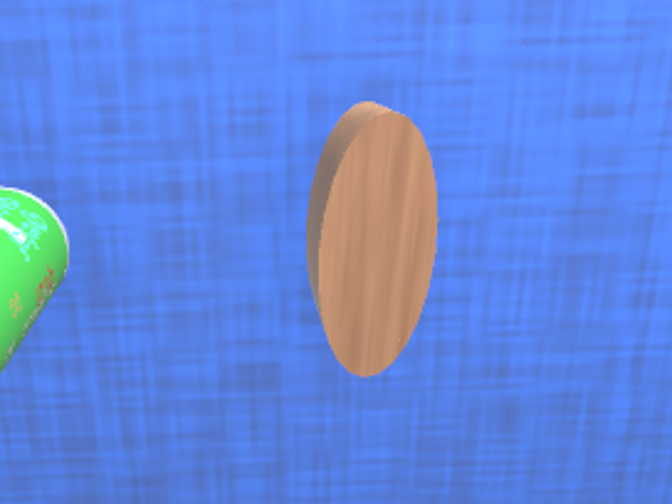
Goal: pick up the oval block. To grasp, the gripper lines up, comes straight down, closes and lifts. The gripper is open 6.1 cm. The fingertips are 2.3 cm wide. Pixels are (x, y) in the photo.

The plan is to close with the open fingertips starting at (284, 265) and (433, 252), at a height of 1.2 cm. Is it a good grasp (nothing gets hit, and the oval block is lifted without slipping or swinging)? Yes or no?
Yes
